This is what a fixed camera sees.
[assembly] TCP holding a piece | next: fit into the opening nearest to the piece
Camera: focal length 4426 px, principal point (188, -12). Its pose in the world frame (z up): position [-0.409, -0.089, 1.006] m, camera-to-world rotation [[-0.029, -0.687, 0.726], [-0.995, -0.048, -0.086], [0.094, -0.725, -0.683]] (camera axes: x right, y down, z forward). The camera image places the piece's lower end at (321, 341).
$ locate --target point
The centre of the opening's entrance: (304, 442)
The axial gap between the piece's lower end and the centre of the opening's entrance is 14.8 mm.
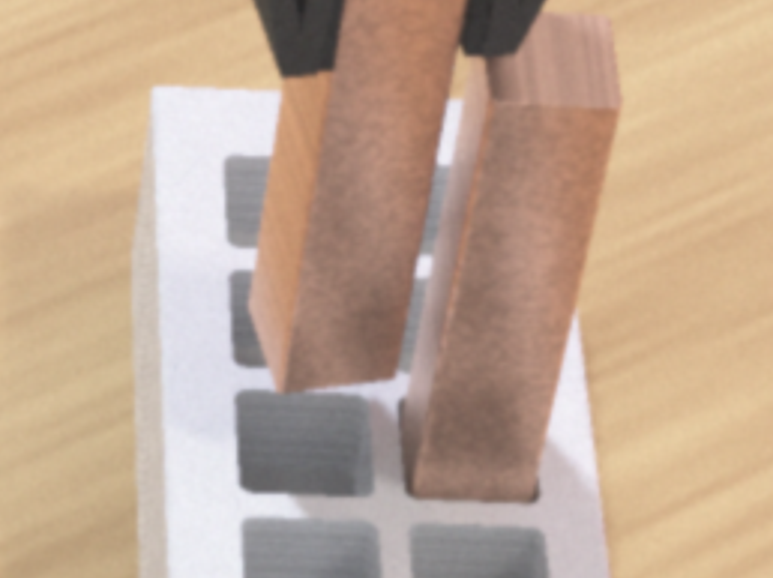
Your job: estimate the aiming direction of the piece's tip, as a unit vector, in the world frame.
[0.00, 0.00, -1.00]

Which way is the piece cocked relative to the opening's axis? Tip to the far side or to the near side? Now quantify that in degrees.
0°

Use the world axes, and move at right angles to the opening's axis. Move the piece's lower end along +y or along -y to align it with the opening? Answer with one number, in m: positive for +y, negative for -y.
0.0009

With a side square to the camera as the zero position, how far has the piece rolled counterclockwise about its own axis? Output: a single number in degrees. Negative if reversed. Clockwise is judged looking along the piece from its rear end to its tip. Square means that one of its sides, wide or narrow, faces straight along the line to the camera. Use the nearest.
22

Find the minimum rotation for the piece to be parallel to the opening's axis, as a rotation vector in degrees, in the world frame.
[0, 0, 0]

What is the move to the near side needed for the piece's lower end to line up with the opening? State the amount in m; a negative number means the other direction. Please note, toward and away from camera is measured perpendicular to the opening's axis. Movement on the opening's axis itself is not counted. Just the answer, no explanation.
0.0048

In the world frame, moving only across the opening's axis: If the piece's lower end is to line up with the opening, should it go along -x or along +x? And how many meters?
0.0048 m -x

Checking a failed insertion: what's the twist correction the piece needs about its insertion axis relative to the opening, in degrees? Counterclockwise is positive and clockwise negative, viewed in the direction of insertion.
-12°

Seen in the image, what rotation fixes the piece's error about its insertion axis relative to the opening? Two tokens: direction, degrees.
clockwise 12

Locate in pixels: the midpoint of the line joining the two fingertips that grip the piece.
(382, 22)

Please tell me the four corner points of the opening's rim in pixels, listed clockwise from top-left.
(233, 388), (368, 394), (376, 498), (238, 493)

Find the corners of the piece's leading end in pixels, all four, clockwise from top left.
(246, 303), (365, 289), (398, 380), (277, 395)

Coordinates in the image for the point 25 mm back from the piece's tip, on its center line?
(344, 210)

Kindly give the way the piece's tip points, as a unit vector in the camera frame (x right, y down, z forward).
[-0.09, 0.72, 0.68]

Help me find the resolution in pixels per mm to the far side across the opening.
5.7

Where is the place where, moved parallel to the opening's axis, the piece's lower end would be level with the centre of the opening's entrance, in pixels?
(309, 416)

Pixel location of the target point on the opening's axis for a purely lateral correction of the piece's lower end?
(316, 368)
